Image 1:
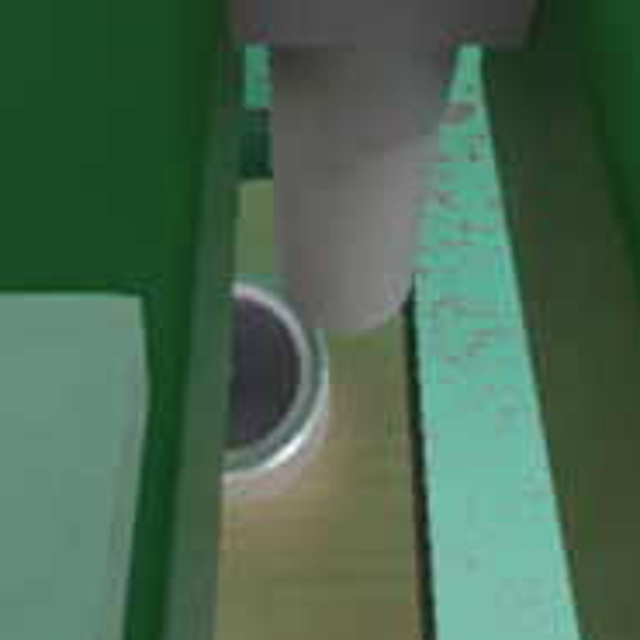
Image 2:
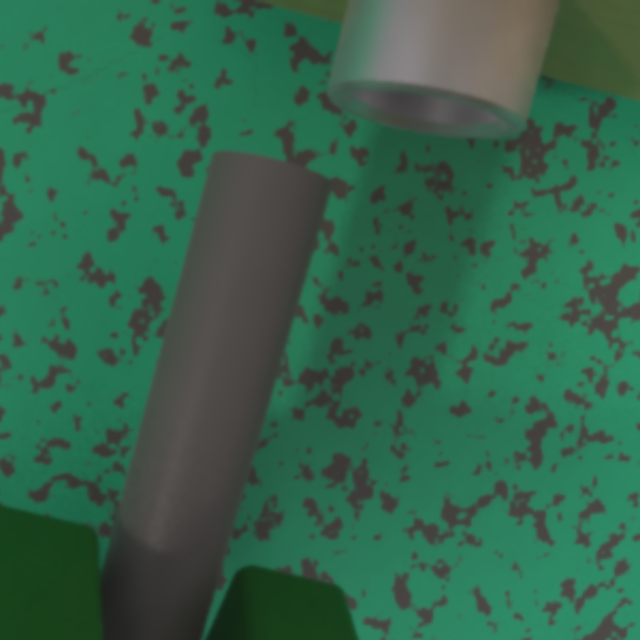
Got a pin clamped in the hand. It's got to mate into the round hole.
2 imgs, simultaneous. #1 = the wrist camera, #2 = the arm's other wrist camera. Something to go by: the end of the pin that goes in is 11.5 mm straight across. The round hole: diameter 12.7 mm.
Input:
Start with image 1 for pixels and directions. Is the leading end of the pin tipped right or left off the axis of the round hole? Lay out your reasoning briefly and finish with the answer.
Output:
Leading end at (345, 262)
30 mm back along its center line: (357, 110)
If it were straight, that would be at (337, 108)
The difference has a component of 19.2 px right
At about 15.23 px/mm, that's 19.2 / 15.23 = 1.3 mm
Its tail end leans asin(1.3 / 30) = 2° that way, so its leading end points left
Answer: left
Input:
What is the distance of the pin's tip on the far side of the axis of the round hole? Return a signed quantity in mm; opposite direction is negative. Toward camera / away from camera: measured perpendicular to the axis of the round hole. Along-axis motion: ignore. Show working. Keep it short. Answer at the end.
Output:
Image 1: leading end at (345, 262), round hole at (225, 368)
Image 2: leading end at (272, 169), round hole at (422, 114)
Let g be the gap along the axis, d the offset away from image 1's camera, and s the offset to the right in image 1
s ≈ 11.4 mm
In image 1 it looks 4.2 mm out along the axis: 0.27 g + 0.95 d - 0.17 s = 4.2
In image 2 it looks 6.7 mm out along the axis: 0.98 g + 0.2 d - 0.03 s = 6.7
Solving: g = 6.2 mm, d = 4.7 mm
Answer: +4.7
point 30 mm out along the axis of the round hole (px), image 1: (185, 245)
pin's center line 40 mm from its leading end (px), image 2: (158, 582)
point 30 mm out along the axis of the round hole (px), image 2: (334, 452)
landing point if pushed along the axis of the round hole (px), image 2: (289, 97)
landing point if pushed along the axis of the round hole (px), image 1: (346, 287)
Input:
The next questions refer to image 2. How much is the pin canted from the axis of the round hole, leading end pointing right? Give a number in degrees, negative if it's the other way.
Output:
+2
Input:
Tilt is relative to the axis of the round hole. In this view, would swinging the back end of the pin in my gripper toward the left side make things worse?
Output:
Yes
